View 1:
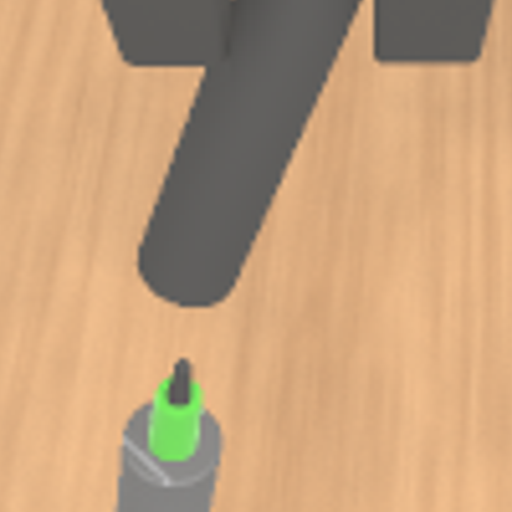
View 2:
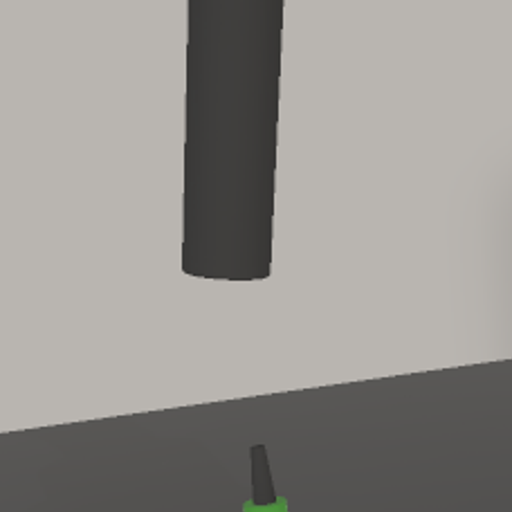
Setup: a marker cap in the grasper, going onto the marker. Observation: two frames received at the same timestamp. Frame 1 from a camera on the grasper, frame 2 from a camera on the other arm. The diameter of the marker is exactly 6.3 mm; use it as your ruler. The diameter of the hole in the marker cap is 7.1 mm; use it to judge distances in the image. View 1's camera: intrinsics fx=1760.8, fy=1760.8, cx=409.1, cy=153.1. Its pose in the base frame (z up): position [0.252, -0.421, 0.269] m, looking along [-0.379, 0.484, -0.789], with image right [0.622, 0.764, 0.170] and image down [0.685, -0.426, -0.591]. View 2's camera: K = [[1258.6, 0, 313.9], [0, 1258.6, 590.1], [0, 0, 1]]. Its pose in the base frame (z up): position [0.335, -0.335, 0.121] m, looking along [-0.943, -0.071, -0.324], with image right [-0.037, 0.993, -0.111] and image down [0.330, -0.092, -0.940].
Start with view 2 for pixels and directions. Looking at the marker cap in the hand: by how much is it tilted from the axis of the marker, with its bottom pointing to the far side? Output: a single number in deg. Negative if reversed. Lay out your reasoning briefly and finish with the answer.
If it were straight, the marker cap would be seen about 86° from end-on
It's seen about 82° from end-on
Its back end leans 86 - 82 = 4° to the near side, so its bottom points to the far side
=> 4

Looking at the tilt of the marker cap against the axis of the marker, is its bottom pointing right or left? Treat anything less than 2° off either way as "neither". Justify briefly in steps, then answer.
Bottom at x=226, y=273
20 mm back along its center line: x=232, y=102
If it were straight, that would be at x=204, y=103
The difference has a component of 28.1 px right
At about 8.37 px/mm, that's 28.1 / 8.37 = 3.4 mm
Its back end leans asin(3.4 / 20) = 10° that way, so its bottom points left
=> Left

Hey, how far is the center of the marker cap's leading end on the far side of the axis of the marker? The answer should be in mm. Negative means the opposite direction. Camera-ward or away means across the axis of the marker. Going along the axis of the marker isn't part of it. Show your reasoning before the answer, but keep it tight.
View 2: bottom at x=226, y=273, marker at x=257, y=446
View 1: bottom at x=186, y=267, marker at x=183, y=365
Let g be the gap along the axis, d the offset away from view 2's camera, and s the offset to the right in view 2
s ≈ -1.1 mm
In view 2 it looks 21.8 mm out along the axis: 0.98 g + 0.21 d = 21.8
In view 1 it looks -1.1 mm across the axis (right is positive): -0.74 d + 0.67 s = -1.1
Solving: g = 22.1 mm, d = 0.5 mm
=> 0.5

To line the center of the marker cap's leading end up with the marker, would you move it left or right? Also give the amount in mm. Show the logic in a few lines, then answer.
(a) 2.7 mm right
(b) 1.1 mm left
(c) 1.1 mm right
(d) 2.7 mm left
Bottom at x=226, y=273, marker at x=257, y=446
Gap along the axis ≈ 22.2 mm
Pushed straight on, it lands at x=248, y=447
Its miss has a component of 8.7 px left
Scale that way ≈ 7.66 px/mm
Offset = 8.7 / 7.66 = 1.1 mm
=> c
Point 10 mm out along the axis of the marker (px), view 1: x=189, y=322
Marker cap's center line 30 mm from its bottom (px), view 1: x=261, y=85
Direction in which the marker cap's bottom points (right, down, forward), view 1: [-0.33, 0.63, 0.71]
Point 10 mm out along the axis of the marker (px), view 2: x=247, y=370
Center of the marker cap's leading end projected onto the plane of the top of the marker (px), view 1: x=173, y=368

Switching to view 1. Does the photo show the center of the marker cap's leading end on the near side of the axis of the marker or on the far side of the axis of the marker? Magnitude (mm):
Near side, 0.6 mm
